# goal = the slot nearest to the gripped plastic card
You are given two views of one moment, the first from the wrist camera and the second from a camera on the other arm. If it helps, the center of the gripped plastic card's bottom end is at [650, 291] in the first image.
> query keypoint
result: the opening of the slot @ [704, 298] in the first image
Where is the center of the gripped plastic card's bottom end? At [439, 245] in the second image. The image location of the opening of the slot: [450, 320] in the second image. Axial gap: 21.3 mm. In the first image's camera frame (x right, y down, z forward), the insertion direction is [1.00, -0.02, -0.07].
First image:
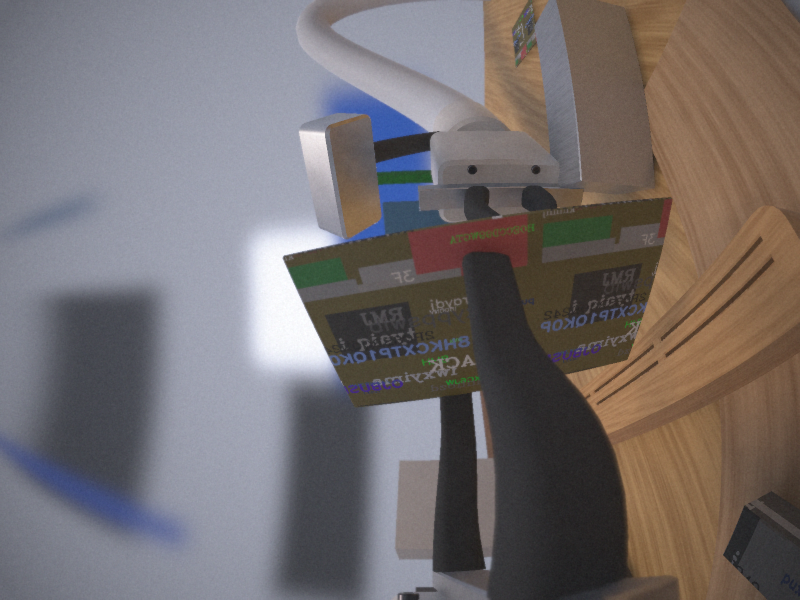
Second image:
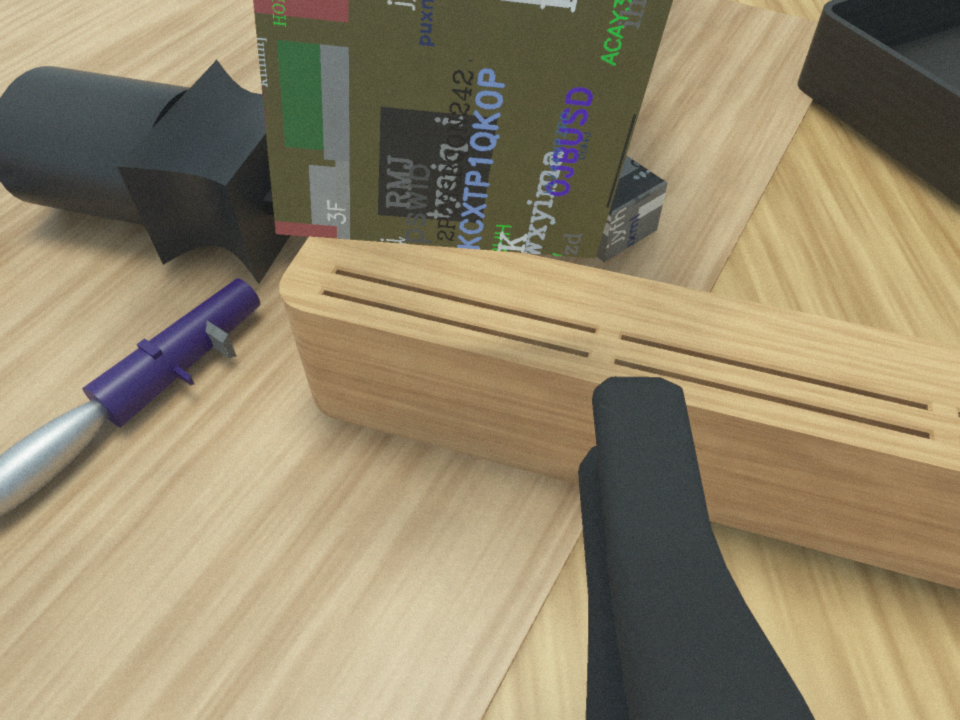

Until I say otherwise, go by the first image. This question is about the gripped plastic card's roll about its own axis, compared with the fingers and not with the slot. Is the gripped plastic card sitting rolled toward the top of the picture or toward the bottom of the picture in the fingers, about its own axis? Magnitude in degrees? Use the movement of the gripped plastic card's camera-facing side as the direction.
Up, 10.3°
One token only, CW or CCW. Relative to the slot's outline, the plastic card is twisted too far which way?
CCW
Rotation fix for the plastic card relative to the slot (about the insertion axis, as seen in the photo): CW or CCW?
CW
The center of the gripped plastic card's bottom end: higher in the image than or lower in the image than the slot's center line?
Higher
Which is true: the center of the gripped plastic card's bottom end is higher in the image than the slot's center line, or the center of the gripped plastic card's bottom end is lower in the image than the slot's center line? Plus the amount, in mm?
Higher, 2 mm
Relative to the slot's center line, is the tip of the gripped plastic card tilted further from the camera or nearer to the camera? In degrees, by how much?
Nearer, 2.3°
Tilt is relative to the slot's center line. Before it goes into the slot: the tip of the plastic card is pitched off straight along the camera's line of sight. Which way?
Toward the lens
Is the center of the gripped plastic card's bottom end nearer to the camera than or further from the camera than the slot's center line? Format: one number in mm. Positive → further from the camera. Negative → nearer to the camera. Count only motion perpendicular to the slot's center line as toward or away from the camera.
+1
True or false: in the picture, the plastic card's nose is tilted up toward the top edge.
True
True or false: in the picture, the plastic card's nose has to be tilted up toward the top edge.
False
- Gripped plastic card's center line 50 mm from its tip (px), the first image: [469, 324]
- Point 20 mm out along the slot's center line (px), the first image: [655, 299]
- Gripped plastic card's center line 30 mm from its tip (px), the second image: [456, 78]
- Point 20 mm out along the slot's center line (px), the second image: [445, 243]
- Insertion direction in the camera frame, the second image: [0.01, 0.63, 0.78]
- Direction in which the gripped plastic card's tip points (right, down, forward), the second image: [-0.12, 0.67, 0.73]
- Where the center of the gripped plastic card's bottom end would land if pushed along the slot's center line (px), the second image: [445, 328]
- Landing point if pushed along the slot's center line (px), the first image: [703, 291]
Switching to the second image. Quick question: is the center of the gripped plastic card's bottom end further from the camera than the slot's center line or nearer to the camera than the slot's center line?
Nearer
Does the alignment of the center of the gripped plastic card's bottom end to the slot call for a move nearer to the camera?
No
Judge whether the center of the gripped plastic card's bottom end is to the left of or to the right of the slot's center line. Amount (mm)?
Left, 1 mm
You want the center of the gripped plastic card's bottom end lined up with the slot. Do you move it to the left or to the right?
Right
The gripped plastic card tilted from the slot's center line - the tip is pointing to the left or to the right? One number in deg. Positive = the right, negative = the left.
-7.8
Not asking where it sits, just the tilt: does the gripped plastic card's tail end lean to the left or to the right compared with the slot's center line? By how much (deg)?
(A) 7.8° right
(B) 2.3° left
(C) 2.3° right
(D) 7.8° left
A
